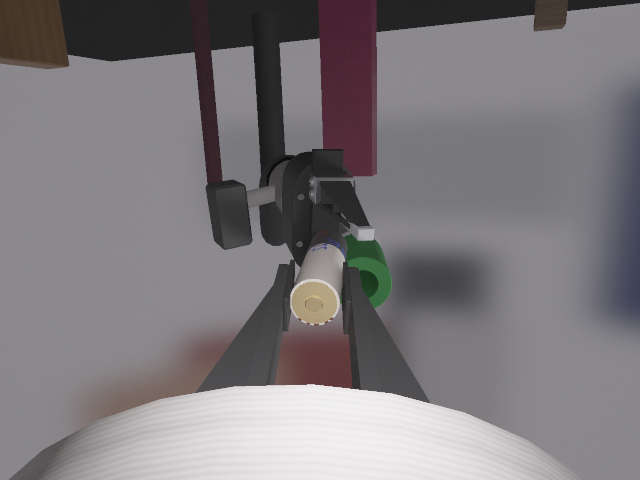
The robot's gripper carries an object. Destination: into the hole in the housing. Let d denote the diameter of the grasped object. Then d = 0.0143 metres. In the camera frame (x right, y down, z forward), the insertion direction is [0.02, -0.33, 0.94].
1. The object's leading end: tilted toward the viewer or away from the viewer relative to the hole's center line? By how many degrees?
Away, 3°

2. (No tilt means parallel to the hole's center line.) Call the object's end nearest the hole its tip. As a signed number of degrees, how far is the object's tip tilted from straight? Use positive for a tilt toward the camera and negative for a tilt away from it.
-3°

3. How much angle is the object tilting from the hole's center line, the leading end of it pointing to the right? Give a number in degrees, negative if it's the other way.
5

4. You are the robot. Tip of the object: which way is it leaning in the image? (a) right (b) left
a

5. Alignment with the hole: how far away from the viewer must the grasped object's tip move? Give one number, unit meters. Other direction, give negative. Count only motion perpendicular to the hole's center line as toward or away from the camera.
0.033

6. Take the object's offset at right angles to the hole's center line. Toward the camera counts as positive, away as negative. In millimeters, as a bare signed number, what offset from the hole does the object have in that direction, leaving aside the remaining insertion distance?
33

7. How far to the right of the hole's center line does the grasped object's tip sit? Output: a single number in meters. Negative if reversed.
-0.012
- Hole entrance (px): (362, 285)
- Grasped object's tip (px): (328, 247)
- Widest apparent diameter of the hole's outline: 33 px
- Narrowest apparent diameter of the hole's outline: 29 px
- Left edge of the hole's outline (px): (346, 286)
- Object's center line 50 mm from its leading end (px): (314, 303)
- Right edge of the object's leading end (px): (347, 245)
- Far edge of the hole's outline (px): (363, 299)
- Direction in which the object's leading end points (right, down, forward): [0.10, -0.30, 0.95]
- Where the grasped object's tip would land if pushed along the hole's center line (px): (328, 222)
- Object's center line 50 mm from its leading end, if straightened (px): (329, 310)
